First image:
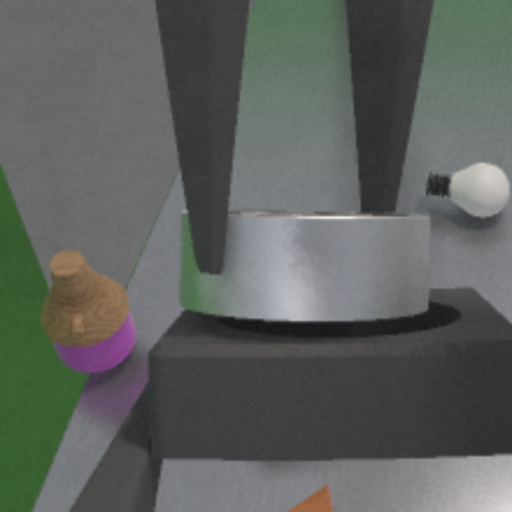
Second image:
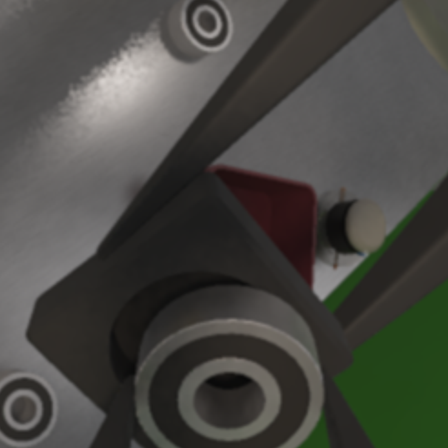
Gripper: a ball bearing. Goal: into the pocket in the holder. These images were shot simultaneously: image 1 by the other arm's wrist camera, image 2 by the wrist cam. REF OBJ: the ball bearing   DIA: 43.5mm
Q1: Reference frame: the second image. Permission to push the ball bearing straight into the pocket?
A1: No. Swing the ball bearing's rear end 3.1° to the right, pivoting on its leading end. Shift the ball bearing 7.0 mm to the left and 2.7 mm toward the viewer. Then slide it straight in.
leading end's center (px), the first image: [304, 304]
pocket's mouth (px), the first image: [338, 314]
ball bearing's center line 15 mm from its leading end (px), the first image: [305, 219]
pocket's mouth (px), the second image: [198, 351]
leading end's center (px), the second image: [228, 362]
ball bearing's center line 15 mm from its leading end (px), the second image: [229, 398]
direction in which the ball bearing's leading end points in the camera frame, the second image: [-0.02, -0.36, 0.93]
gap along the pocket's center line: 2.5 mm
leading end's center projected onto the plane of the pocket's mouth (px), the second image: [227, 357]
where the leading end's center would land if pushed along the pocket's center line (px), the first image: [304, 318]
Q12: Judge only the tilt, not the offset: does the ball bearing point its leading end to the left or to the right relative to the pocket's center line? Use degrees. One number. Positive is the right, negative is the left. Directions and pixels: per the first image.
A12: -1.7
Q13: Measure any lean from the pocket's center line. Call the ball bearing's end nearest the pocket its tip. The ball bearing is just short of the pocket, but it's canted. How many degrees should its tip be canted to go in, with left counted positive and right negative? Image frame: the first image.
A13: -1.7°
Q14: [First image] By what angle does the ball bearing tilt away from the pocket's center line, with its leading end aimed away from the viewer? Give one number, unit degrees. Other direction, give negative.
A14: -2.6
